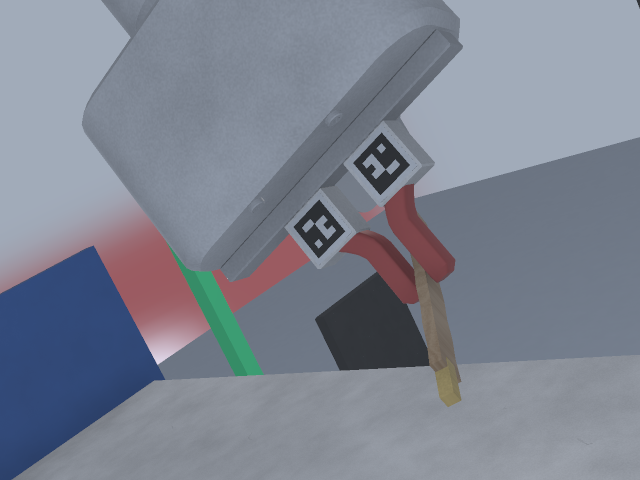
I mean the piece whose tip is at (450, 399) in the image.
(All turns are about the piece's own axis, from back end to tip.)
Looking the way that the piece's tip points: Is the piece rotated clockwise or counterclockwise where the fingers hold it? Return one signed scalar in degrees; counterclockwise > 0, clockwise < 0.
15.7

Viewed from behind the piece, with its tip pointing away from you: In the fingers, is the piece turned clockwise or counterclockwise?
counterclockwise
